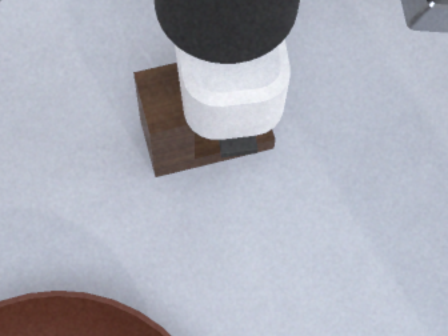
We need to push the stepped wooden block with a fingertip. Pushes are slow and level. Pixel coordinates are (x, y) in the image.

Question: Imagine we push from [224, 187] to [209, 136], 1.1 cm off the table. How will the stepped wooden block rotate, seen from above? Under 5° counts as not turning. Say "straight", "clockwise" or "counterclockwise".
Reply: counterclockwise
